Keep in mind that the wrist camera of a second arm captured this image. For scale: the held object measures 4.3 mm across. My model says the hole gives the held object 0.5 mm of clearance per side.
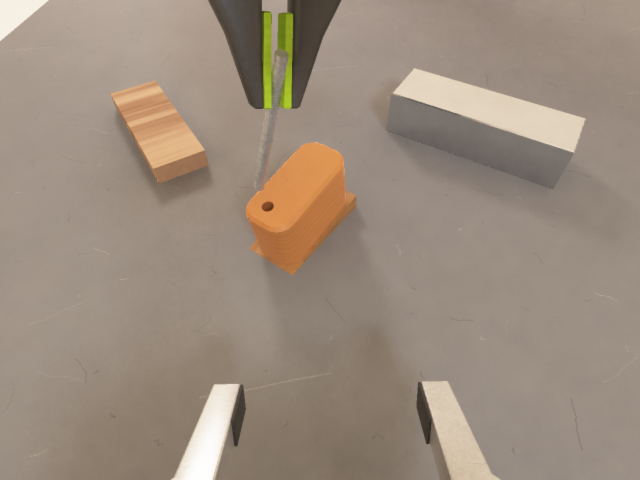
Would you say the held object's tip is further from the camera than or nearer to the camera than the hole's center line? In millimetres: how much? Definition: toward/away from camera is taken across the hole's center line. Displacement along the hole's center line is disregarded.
1 mm further
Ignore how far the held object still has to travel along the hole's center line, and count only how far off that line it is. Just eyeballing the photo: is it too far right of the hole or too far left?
It's too far left.
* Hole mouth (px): [267, 206]
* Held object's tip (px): [258, 186]
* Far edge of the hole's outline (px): [266, 201]
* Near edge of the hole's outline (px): [269, 211]
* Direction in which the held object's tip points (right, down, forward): [-0.23, 0.59, 0.77]
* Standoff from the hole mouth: 13 mm
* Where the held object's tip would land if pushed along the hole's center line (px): [264, 205]
